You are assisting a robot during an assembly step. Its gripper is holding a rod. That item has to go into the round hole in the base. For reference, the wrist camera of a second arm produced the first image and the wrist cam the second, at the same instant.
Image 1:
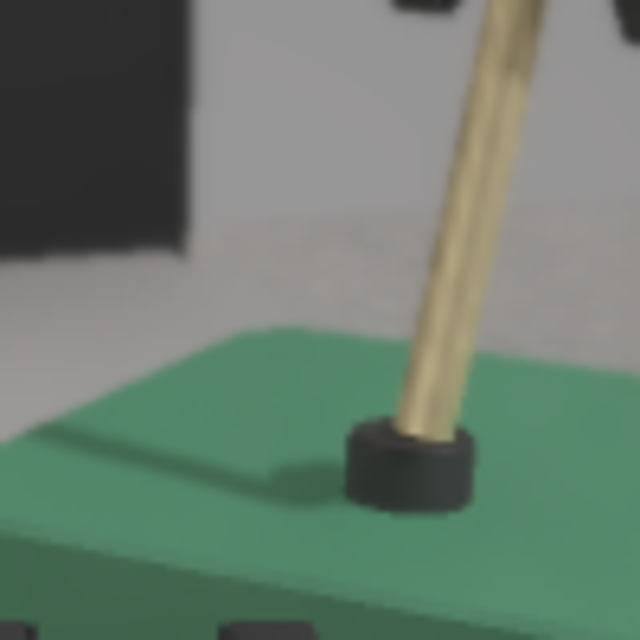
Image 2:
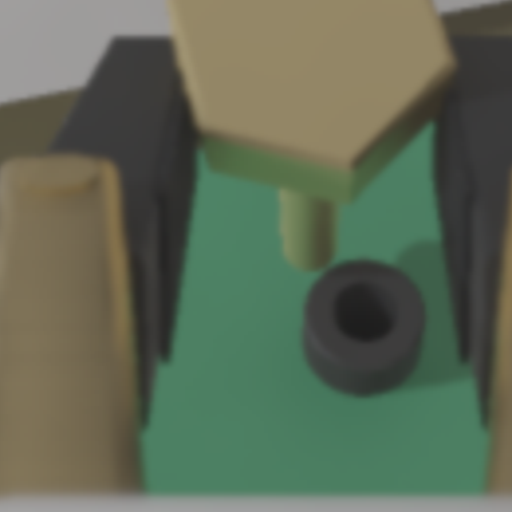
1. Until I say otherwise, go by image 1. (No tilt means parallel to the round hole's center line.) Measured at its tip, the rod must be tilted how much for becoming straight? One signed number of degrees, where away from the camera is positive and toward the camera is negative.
+11°
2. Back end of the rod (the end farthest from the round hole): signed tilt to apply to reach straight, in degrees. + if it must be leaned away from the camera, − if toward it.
-11°
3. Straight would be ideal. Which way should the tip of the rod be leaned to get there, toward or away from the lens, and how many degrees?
Away from the lens, 11°
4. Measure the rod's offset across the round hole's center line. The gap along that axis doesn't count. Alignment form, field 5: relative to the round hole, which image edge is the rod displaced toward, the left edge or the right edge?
Right edge
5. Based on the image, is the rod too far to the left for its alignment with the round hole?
No
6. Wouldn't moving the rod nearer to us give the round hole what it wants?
No
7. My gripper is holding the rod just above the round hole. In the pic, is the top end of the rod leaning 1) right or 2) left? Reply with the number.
1
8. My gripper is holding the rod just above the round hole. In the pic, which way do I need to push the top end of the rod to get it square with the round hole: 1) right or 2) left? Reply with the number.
2
